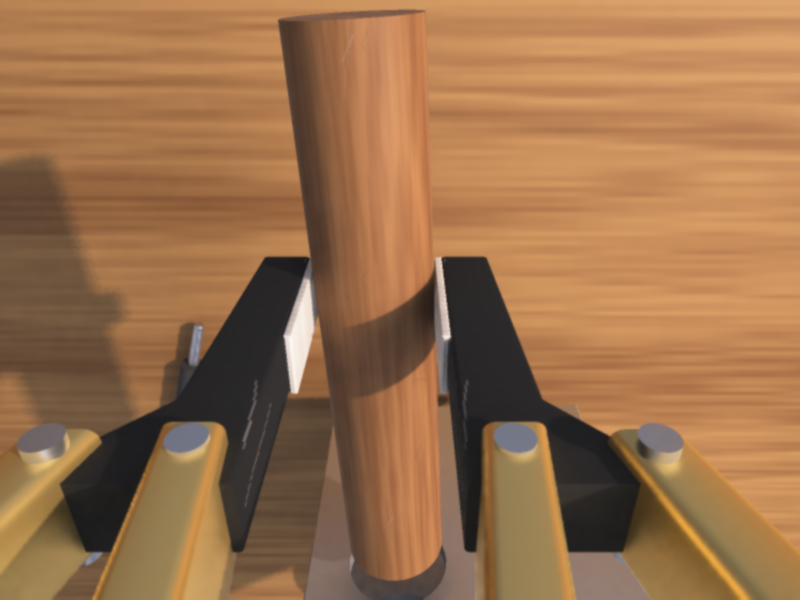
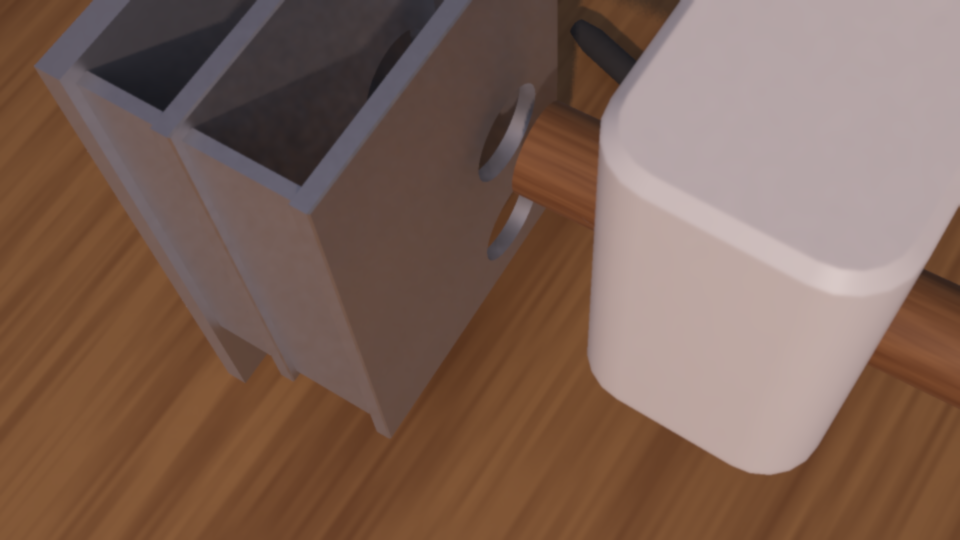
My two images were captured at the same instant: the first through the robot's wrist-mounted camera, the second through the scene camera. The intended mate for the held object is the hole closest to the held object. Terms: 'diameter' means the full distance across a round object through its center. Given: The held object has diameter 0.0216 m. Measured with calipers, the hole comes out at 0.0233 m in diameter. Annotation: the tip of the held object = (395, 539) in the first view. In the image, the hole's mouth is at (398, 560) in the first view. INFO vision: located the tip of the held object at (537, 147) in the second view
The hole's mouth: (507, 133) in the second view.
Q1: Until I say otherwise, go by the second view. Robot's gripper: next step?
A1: It's lined up and straight, so guide it straight in.
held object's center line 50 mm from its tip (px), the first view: (381, 364)
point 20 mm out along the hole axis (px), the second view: (588, 173)
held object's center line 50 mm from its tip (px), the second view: (752, 249)
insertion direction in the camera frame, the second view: [-0.85, -0.46, 0.27]
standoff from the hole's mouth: 7.3 mm
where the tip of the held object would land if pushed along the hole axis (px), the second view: (508, 132)
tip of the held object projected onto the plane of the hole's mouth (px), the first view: (396, 560)

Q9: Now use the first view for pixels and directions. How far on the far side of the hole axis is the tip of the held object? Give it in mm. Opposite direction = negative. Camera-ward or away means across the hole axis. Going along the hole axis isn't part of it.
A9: 0.2
